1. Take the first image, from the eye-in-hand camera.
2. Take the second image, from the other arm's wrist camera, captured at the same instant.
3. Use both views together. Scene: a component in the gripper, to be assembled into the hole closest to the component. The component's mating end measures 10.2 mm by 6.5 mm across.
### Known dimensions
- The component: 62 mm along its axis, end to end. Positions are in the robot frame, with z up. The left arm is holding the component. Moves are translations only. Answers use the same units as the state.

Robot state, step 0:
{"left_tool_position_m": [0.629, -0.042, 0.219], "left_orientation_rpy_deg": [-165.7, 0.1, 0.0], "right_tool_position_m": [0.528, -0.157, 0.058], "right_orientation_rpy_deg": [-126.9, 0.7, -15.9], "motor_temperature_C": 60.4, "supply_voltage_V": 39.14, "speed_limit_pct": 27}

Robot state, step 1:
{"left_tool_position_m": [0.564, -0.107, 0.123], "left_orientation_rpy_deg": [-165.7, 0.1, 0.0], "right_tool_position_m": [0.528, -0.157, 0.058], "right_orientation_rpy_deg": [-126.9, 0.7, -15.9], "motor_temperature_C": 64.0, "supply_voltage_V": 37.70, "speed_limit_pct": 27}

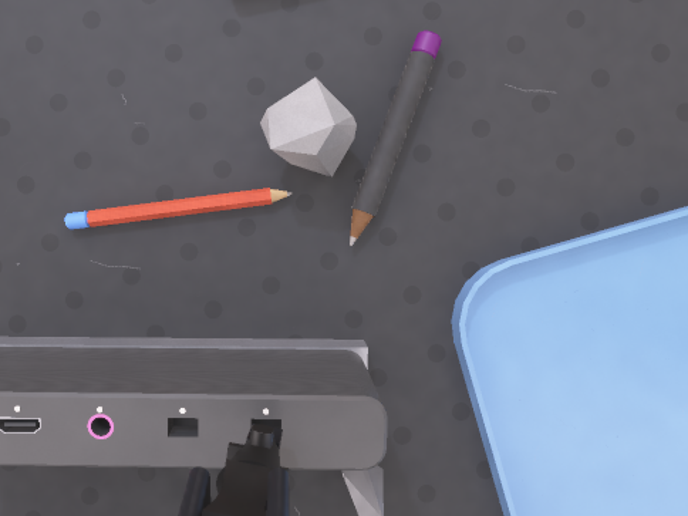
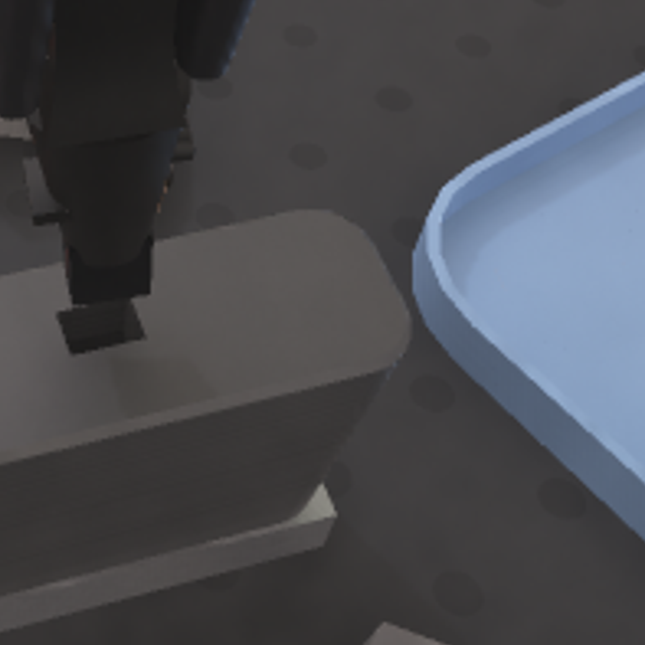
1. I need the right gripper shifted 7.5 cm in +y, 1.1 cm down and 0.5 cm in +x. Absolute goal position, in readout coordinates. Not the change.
[0.533, -0.082, 0.047]
